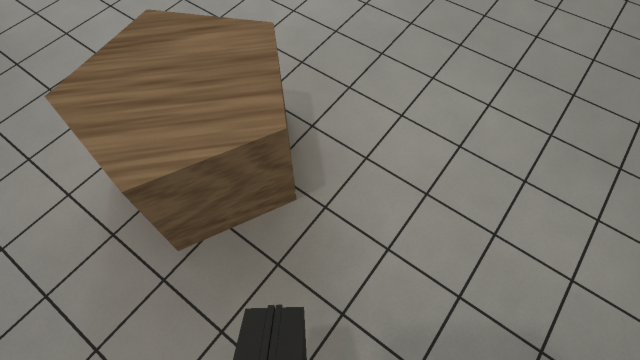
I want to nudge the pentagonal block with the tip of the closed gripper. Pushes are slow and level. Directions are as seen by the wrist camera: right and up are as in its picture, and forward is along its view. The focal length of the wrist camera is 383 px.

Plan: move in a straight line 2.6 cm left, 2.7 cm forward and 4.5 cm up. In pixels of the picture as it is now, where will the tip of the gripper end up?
(198, 143)

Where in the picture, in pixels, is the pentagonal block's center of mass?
(196, 126)

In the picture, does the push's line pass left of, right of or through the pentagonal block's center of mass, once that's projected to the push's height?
Through it

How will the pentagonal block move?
It slides along with almost no turn.

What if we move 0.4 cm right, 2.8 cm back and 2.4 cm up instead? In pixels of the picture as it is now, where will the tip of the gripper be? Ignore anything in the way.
(282, 251)
